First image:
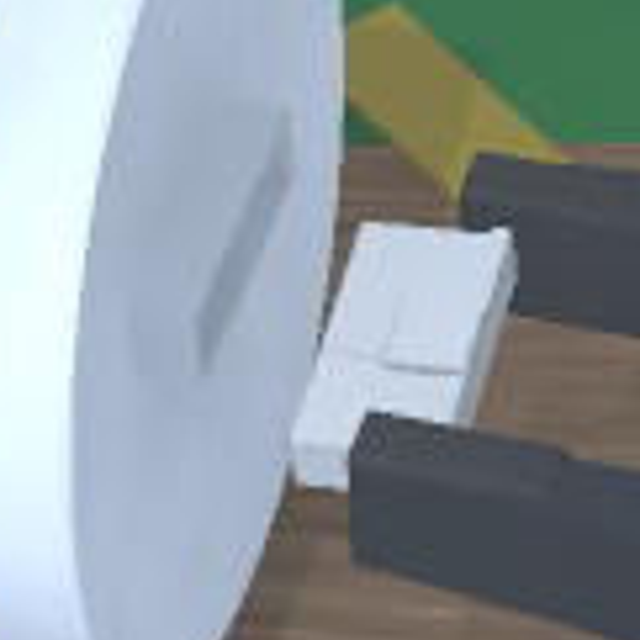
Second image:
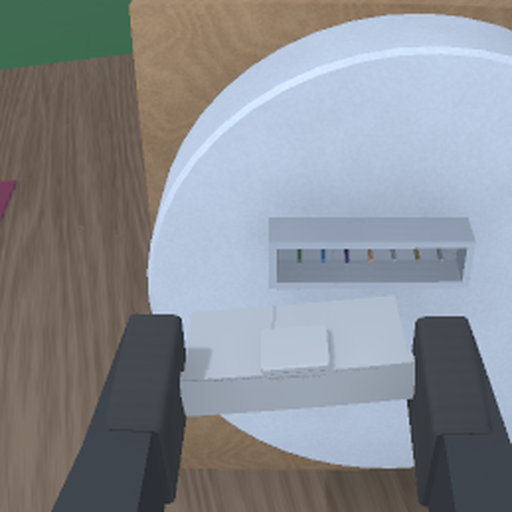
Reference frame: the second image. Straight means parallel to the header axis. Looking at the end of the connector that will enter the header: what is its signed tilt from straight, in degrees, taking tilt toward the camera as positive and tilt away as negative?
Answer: -3°
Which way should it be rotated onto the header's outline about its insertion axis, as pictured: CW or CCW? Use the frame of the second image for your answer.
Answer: CW
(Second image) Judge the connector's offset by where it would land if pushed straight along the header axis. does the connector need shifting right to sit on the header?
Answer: yes
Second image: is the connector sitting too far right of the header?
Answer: no
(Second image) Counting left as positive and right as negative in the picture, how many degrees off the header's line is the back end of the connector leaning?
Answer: -2°
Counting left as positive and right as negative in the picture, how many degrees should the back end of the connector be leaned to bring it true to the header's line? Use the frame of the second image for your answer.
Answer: 2°
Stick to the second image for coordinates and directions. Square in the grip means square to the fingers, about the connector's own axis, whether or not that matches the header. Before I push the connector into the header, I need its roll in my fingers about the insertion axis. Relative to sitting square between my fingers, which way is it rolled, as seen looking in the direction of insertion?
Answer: Counterclockwise
